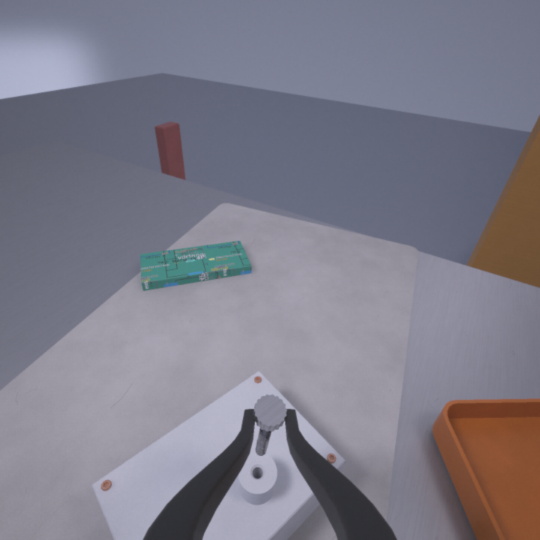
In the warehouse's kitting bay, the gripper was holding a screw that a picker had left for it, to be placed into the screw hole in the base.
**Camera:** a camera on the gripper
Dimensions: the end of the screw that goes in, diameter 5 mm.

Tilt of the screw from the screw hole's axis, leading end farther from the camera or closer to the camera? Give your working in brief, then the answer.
If it were straight, the screw would be seen about 25° from end-on
It's seen about 21° from end-on
Its rear end leans 25 - 21 = 4° closer to the camera, so its leading end points farther from the camera
=> Farther

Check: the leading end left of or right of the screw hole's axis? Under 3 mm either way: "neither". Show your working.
Leading end at [260, 450], screw hole at [257, 472]
Gap along the axis ≈ 24.9 mm
Pushed straight in, it lands at [259, 474]
Its miss has a component of 1.9 px right
Scale that way ≈ 2.09 px/mm
Offset = 1.9 / 2.09 = 0.9 mm
=> neither

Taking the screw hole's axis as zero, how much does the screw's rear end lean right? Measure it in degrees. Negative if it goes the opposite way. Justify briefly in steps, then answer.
Leading end at [260, 450]
30 mm back along its center line: [268, 418]
If it were straight, that would be at [262, 413]
The difference has a component of 5.8 px right
At about 2.65 px/mm, that's 5.8 / 2.65 = 2.2 mm
Its rear end leans asin(2.2 / 30) = 4° that way, so its leading end points left
=> 4
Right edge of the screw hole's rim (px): [263, 472]
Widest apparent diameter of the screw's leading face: 12 px
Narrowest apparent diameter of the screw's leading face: 11 px
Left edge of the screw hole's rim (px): [252, 471]
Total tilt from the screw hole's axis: 6 deg
